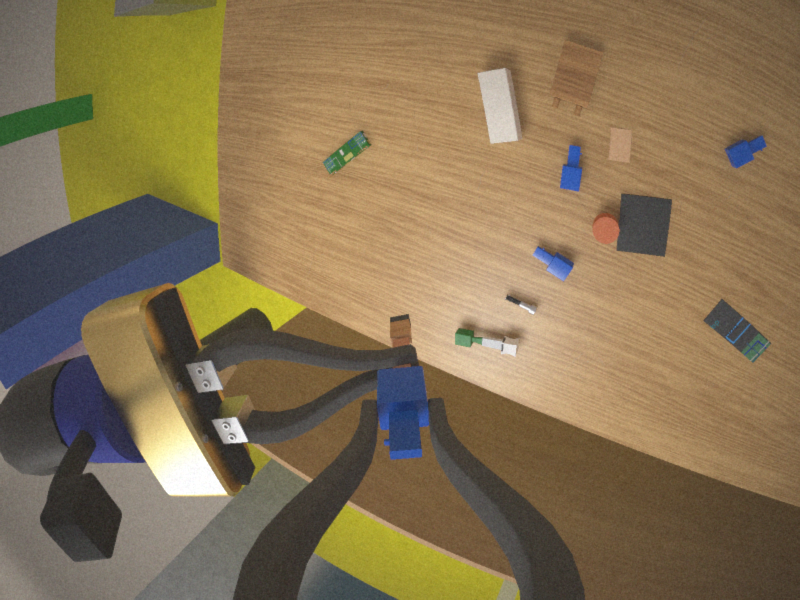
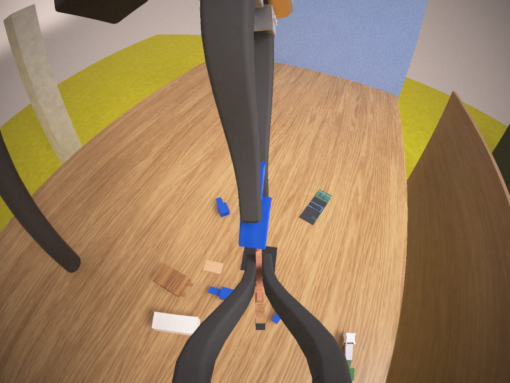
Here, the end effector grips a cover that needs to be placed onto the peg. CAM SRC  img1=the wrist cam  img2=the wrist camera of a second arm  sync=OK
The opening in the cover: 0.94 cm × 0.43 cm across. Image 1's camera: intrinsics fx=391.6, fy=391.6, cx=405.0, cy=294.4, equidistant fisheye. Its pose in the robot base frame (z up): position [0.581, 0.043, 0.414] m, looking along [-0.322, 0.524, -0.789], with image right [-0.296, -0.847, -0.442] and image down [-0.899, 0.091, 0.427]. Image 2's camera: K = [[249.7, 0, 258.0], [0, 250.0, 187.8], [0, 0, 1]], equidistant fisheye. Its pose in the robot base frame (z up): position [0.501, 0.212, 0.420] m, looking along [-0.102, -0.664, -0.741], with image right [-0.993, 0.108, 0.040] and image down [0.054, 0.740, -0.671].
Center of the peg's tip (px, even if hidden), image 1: (402, 378)
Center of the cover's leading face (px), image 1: (401, 380)
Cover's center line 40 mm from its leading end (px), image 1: (405, 445)
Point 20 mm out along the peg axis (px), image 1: (403, 402)
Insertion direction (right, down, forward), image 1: [-0.03, -0.33, 0.94]
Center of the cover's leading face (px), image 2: (253, 239)
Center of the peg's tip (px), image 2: (258, 247)
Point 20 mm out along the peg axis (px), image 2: (257, 217)
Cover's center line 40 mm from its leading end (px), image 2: (259, 172)
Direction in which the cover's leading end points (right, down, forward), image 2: [-0.08, 0.94, 0.32]
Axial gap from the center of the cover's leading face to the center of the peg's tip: 6.1 mm
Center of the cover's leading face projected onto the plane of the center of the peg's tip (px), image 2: (254, 247)
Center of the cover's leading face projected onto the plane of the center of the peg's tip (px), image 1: (401, 373)
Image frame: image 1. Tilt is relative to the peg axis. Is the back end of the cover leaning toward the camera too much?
No
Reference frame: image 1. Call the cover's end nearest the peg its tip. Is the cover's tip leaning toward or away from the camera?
It's leaning toward the camera.
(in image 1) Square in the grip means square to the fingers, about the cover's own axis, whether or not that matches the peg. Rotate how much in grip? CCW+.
-3°
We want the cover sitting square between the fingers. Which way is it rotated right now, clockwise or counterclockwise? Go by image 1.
Right now it's rotated counterclockwise, by 3°.
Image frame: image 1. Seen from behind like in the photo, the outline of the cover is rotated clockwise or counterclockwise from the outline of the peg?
clockwise
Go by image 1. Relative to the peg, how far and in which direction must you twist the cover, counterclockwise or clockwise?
Twist it 7° counterclockwise.
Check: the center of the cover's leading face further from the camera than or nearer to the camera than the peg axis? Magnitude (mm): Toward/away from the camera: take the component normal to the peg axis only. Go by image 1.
Nearer, 2.5 mm
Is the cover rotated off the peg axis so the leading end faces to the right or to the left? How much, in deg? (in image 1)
Left, 1 degree
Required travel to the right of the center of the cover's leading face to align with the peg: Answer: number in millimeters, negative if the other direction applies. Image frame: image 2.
2.6
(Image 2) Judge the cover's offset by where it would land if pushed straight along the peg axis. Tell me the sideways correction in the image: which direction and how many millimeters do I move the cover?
Right, 2.6 mm
